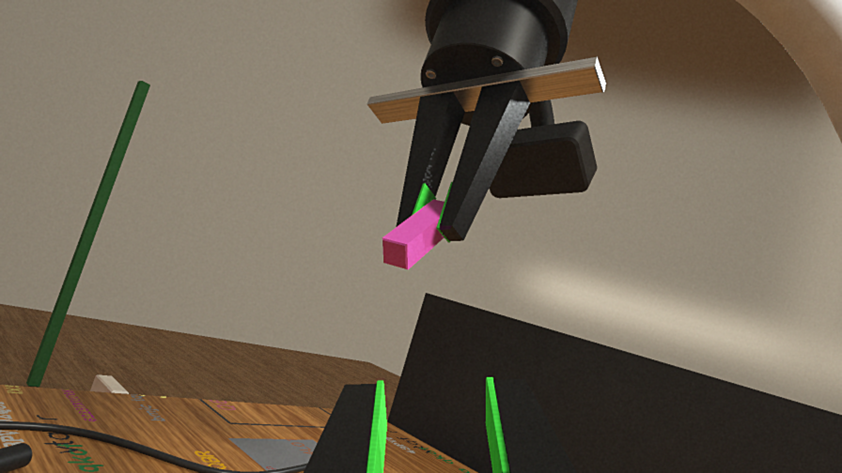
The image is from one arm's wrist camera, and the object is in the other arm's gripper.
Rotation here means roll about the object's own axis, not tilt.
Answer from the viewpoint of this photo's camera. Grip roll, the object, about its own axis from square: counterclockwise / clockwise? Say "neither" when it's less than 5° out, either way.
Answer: Clockwise
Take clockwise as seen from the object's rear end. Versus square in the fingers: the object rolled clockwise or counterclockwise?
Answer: Counterclockwise
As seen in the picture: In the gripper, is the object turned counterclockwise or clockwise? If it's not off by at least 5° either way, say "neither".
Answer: Clockwise
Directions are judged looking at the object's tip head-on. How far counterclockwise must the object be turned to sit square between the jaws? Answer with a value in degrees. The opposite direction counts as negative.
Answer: 14
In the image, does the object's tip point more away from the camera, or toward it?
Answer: Toward
